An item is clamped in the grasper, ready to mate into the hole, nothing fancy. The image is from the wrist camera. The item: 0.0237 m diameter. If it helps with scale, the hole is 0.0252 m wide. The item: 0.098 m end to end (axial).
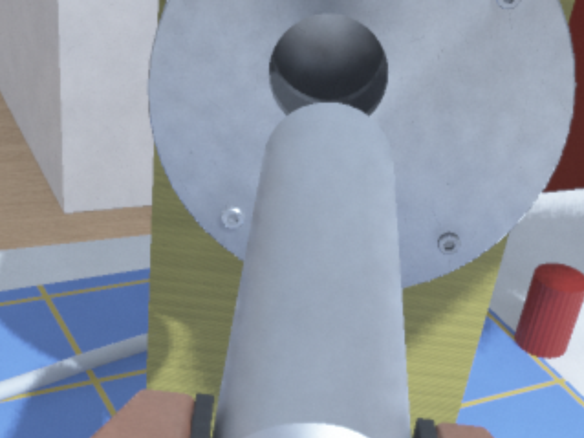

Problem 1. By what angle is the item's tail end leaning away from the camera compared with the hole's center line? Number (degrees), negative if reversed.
-2.8

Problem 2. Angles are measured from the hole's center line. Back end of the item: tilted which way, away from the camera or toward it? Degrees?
Toward the camera, 2.8°

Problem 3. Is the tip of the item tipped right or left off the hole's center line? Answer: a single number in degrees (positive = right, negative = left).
1.6

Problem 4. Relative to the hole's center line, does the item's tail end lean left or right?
left

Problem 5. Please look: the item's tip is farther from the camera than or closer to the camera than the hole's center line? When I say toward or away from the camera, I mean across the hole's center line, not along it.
farther

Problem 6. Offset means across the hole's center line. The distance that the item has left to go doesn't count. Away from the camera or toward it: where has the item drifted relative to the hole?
Away from it

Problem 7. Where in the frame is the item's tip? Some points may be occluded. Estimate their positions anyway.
[328, 162]

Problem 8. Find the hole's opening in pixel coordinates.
[328, 75]

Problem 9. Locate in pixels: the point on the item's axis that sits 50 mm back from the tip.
[320, 300]

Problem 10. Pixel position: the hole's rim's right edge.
[388, 74]

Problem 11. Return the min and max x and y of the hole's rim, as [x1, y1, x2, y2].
[268, 13, 388, 132]

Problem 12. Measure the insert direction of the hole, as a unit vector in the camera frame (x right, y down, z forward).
[0.00, -0.65, 0.76]

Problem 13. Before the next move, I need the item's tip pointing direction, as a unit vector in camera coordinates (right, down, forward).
[0.02, -0.61, 0.79]

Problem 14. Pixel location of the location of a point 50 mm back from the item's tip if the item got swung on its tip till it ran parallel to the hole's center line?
[330, 314]

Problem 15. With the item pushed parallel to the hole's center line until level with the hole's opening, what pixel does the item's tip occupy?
[327, 80]
